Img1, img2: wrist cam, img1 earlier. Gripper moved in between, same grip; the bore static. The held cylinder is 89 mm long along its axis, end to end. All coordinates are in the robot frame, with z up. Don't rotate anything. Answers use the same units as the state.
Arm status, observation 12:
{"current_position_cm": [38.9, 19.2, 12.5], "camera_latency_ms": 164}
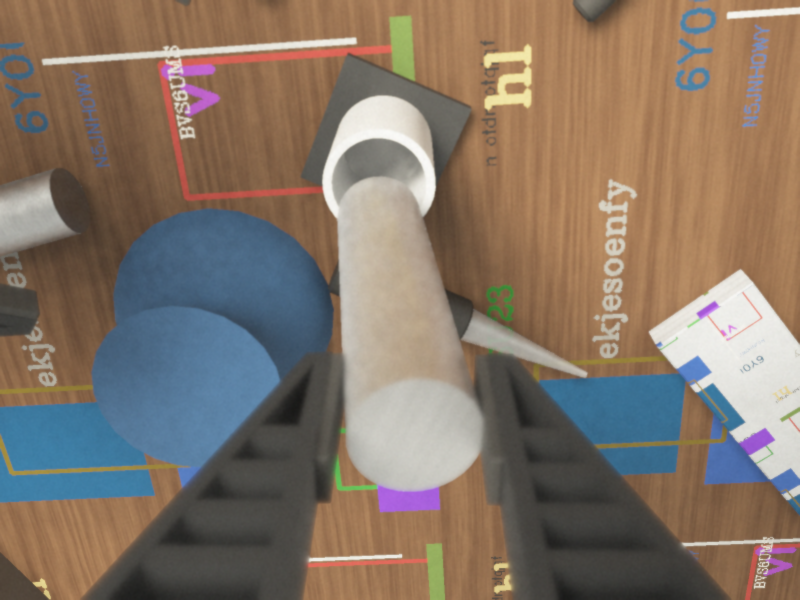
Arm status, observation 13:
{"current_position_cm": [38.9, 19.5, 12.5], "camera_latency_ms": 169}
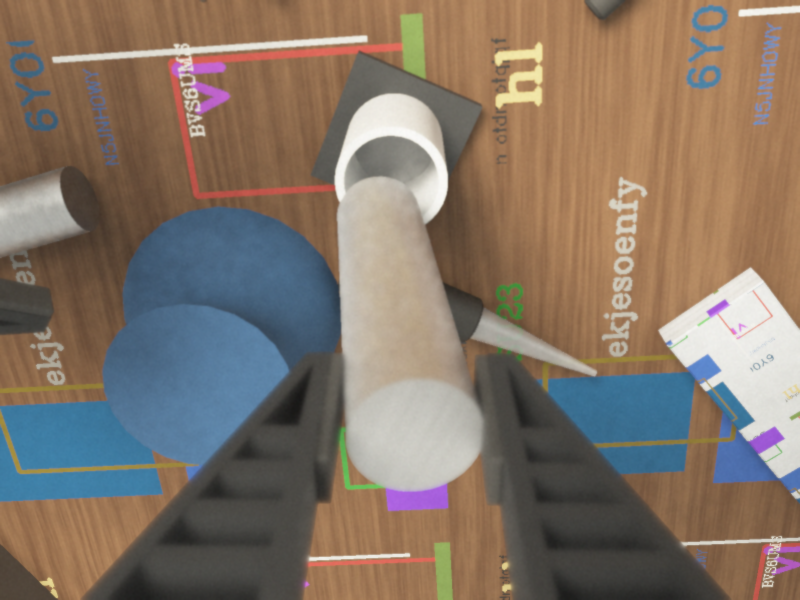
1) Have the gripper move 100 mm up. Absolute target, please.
[38.9, 19.5, 22.5]
